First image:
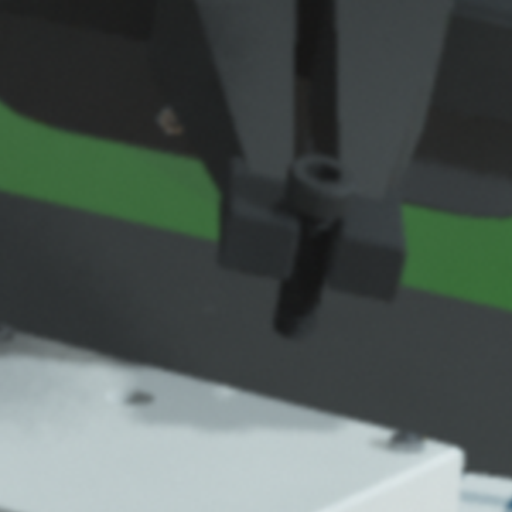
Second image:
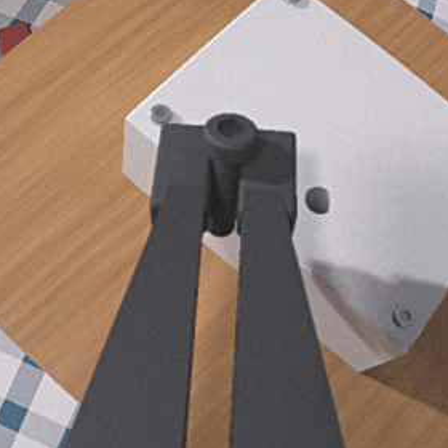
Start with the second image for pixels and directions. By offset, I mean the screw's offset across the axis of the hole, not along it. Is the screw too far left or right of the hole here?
left
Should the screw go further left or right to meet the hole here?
right
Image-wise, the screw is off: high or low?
Low
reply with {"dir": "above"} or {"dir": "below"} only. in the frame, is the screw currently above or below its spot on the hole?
{"dir": "below"}
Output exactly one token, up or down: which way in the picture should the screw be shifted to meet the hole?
up
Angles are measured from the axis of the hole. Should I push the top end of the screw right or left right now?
Right
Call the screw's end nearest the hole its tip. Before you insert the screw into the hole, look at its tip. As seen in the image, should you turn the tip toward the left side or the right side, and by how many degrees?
The left side, 4 degrees
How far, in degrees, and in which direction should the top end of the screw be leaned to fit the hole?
4° to the right
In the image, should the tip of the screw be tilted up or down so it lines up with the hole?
up
